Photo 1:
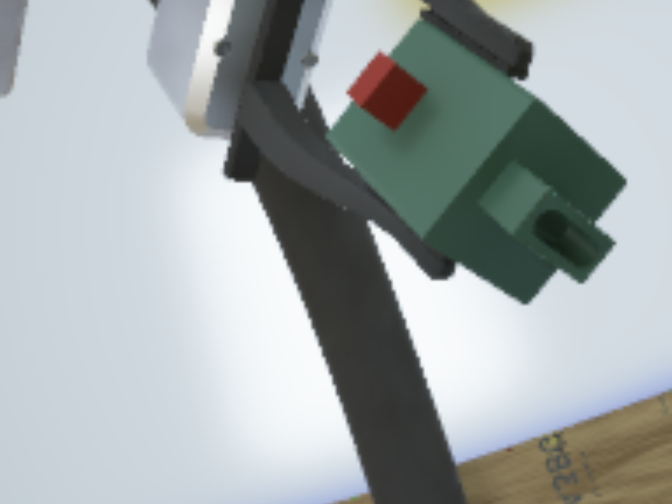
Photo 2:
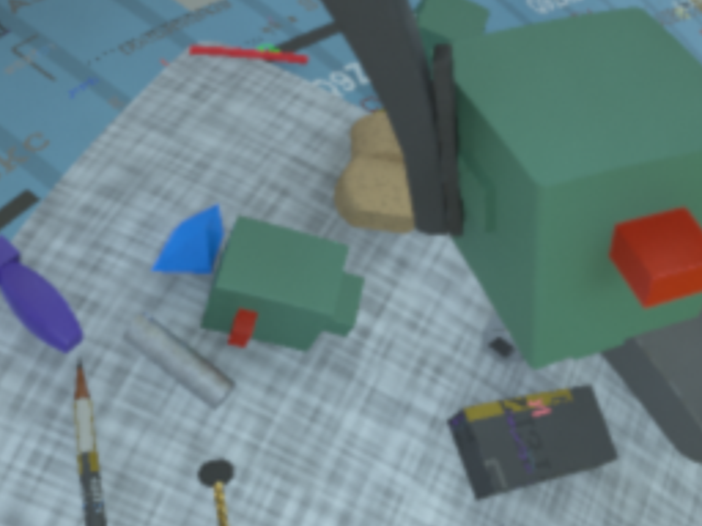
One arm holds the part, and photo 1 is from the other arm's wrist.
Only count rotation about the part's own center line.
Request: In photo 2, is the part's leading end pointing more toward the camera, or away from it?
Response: away
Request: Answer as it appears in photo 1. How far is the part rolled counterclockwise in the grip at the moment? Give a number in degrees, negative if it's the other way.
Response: -25
